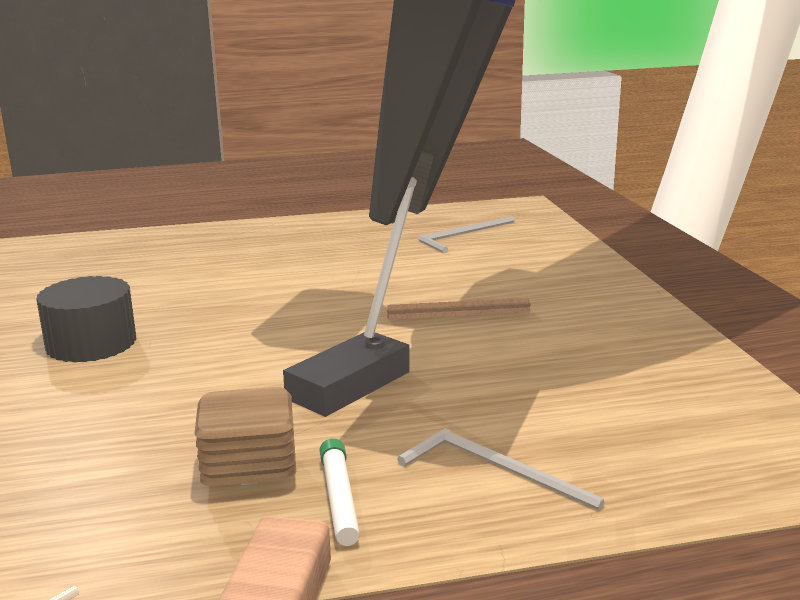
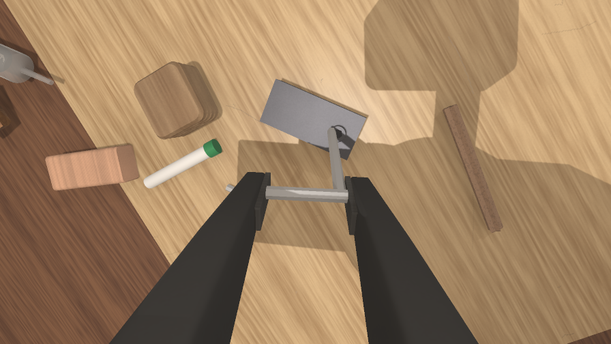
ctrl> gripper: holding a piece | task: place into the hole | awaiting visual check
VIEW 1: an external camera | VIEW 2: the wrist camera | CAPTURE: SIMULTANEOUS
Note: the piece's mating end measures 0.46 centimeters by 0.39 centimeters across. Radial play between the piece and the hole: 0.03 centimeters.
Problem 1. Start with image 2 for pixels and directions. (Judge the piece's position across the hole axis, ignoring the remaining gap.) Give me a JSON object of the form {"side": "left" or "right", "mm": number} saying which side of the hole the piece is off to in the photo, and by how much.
{"side": "left", "mm": 3.1}
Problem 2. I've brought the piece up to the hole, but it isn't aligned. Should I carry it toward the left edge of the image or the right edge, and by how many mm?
The right edge, 3.1 mm
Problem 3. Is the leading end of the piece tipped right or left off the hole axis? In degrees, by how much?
8 deg left
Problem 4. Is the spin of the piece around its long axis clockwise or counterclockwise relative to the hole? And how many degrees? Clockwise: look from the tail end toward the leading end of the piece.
Unclear from this view: somewhere between 2 deg counterclockwise and 30 deg counterclockwise. A closer look or another angle would help.
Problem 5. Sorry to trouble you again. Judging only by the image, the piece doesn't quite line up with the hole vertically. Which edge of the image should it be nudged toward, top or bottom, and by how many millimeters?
Bottom, 1.7 mm
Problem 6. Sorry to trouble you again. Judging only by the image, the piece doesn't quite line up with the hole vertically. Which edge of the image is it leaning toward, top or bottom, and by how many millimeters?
Top, 1.7 mm
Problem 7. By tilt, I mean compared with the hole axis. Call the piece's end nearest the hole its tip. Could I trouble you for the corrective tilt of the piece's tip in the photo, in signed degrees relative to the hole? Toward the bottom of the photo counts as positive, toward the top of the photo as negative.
+14°
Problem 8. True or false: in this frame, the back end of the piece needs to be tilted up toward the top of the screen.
True
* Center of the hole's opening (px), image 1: [374, 339]
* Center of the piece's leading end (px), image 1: [368, 336]
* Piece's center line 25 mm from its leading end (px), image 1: [382, 284]
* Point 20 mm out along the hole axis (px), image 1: [373, 298]
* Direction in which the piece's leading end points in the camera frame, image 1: [-0.25, 0.92, 0.31]
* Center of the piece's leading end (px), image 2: [331, 131]
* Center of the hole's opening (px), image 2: [337, 134]
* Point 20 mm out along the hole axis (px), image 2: [334, 137]
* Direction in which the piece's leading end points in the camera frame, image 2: [0.03, -0.41, 0.91]
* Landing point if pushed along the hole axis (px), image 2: [331, 130]
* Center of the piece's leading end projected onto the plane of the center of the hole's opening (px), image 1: [368, 341]
